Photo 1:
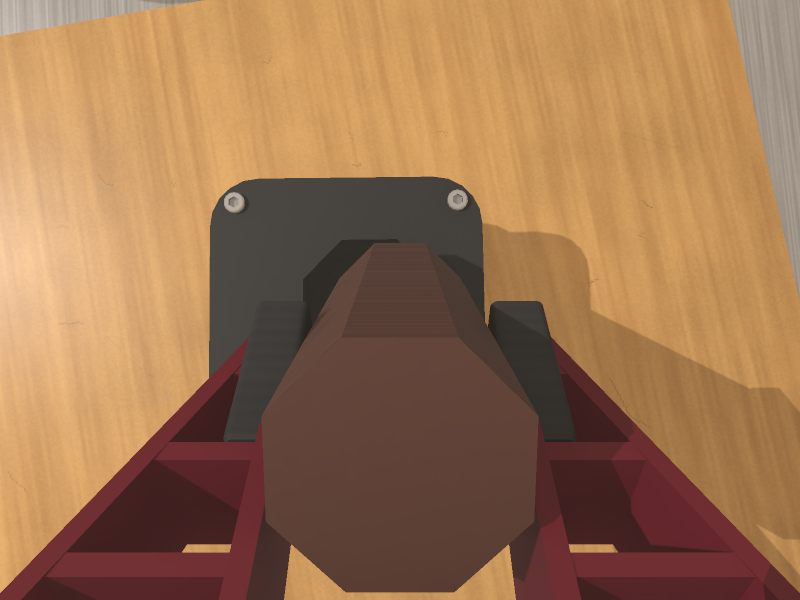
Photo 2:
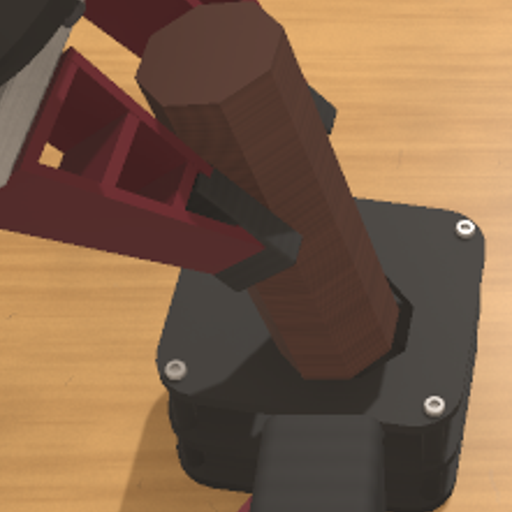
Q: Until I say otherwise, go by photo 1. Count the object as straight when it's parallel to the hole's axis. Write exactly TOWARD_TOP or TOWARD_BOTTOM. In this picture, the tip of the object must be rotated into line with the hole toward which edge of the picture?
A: TOWARD_BOTTOM
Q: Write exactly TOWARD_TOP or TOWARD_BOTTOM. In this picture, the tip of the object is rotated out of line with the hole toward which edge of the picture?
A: TOWARD_TOP
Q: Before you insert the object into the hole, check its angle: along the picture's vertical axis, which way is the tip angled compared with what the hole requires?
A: Up
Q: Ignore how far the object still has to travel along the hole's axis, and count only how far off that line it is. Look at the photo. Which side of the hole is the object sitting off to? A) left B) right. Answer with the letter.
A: B
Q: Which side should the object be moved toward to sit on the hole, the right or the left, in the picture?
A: left
